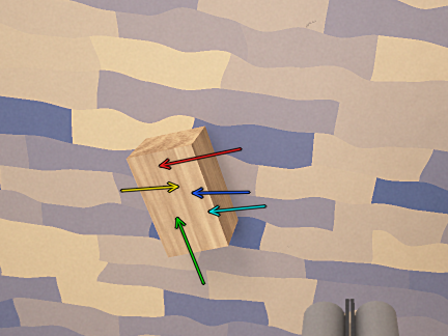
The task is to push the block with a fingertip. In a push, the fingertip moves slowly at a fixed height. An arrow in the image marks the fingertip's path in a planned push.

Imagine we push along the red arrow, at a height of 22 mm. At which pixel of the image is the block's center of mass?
[186, 191]

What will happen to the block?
It slides, and turns counterclockwise by about 45° (seen from above).
